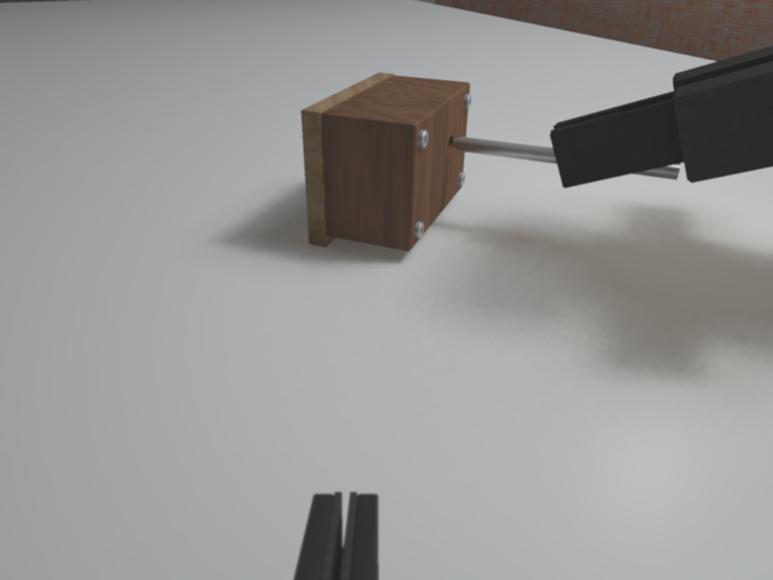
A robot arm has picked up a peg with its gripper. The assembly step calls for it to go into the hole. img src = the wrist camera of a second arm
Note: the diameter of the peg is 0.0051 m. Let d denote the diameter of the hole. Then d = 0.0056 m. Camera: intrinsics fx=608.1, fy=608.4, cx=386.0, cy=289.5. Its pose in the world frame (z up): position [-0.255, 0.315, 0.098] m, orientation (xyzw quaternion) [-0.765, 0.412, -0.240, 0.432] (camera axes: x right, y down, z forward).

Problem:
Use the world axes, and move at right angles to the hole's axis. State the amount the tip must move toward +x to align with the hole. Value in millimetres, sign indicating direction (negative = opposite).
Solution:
0

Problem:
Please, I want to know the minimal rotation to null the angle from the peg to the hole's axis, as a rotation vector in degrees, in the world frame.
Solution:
[0, 0, 0]

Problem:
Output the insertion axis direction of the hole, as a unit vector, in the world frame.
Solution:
[-0.20, 0.98, 0.00]
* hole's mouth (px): (450, 143)
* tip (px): (454, 143)
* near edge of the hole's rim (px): (448, 142)
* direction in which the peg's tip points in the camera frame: [-0.93, -0.20, 0.31]
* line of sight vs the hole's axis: 75.2°
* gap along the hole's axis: 1 mm
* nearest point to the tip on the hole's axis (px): (454, 143)
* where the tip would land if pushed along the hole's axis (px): (450, 142)
